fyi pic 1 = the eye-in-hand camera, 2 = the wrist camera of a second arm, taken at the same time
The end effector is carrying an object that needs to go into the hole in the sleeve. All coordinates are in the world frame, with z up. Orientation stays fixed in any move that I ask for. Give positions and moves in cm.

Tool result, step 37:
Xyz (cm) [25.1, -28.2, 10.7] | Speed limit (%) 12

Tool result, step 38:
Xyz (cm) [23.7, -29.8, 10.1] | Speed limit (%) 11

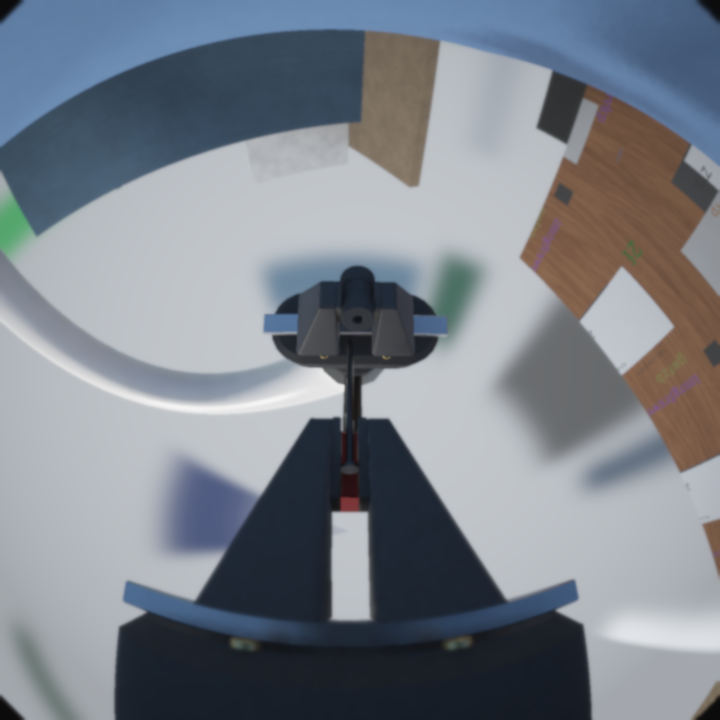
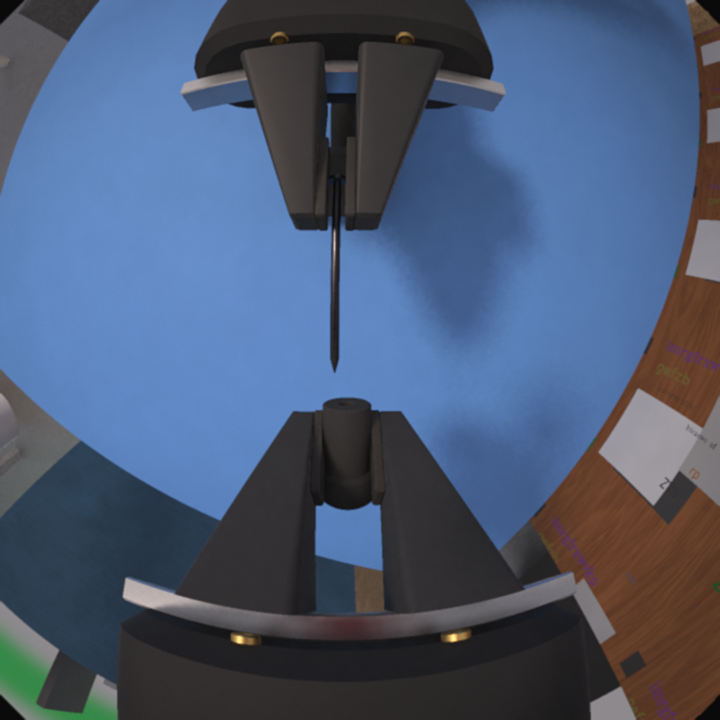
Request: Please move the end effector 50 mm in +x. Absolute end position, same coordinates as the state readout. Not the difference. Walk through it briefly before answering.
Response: Now at [23.7, -29.8, 10.1]
Move by [5.0, 0.0, 0.0]
x: 23.7 + 5.0 = 28.7
y: -29.8 + 0.0 = -29.8
z: 10.1 + 0.0 = 10.1
So: [28.7, -29.8, 10.1]
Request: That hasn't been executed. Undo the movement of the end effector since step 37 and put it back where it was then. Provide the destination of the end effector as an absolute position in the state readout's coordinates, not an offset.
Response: [25.1, -28.2, 10.7]
